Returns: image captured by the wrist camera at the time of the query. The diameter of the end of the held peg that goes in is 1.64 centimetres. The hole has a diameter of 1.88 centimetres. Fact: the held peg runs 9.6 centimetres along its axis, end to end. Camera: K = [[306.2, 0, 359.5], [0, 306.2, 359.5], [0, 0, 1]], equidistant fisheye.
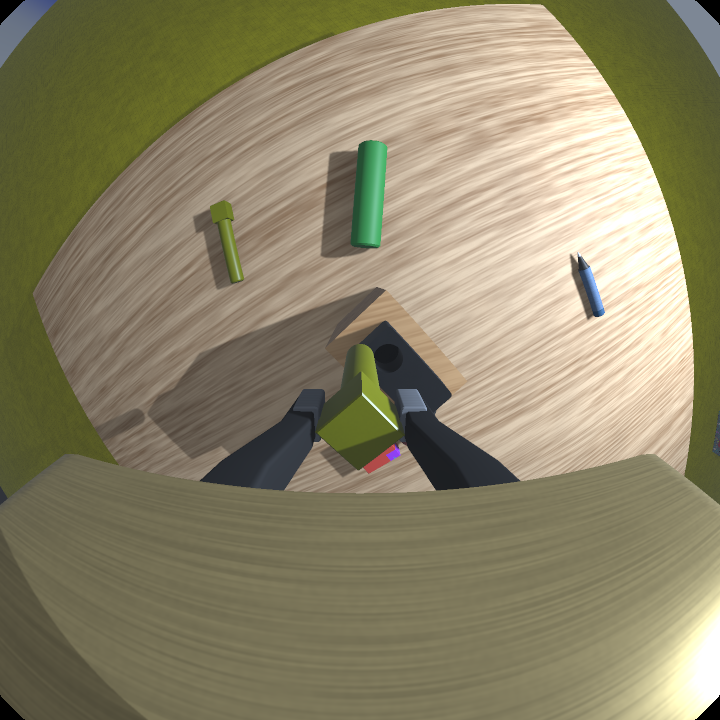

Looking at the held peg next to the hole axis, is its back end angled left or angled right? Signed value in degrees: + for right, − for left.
0
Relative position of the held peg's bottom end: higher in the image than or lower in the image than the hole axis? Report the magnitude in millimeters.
higher, 3.0 mm
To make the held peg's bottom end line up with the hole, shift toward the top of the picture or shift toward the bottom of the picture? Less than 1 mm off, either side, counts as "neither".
down
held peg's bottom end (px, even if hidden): (360, 356)
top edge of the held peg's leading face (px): (360, 345)
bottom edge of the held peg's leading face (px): (360, 368)
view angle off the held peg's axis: 14 degrees
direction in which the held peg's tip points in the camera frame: [0.00, -0.25, 0.97]
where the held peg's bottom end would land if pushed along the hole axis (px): (360, 354)
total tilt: 0 degrees
